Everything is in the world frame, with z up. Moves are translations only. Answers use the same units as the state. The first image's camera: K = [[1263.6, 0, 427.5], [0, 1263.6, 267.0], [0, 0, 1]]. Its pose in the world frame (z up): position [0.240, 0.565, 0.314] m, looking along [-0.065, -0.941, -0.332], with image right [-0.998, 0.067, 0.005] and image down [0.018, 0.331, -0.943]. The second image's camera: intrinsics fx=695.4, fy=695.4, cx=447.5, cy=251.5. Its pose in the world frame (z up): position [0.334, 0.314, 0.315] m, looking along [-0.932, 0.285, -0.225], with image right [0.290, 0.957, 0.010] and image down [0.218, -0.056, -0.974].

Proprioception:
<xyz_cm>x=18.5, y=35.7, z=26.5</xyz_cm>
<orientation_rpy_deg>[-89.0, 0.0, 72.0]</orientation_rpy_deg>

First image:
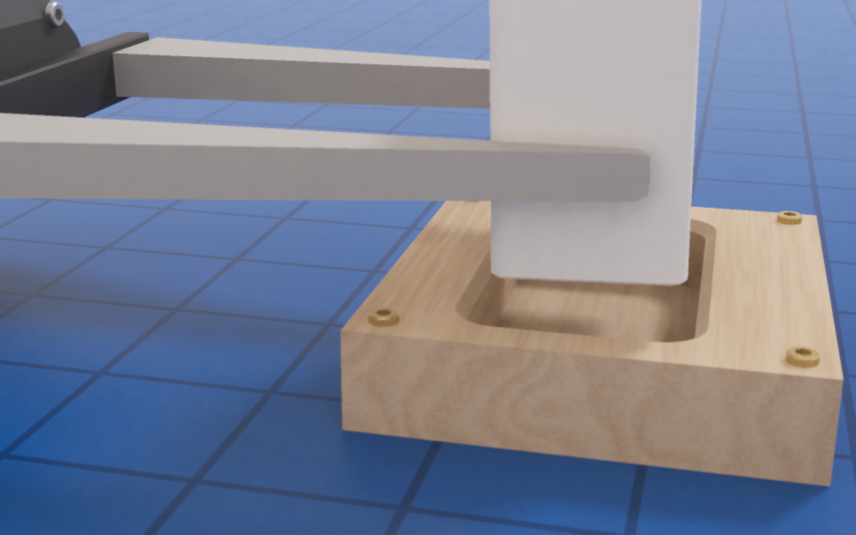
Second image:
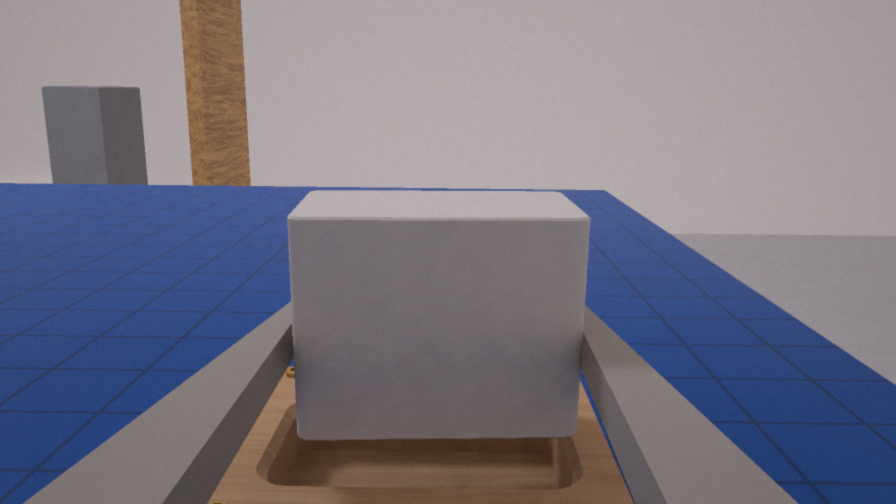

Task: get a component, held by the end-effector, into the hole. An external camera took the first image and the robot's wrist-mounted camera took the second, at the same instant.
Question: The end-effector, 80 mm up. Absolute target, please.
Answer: x=18.5, y=35.7, z=34.5

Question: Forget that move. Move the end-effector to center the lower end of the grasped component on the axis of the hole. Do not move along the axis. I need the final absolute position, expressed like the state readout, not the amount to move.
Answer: x=18.4, y=35.4, z=26.5
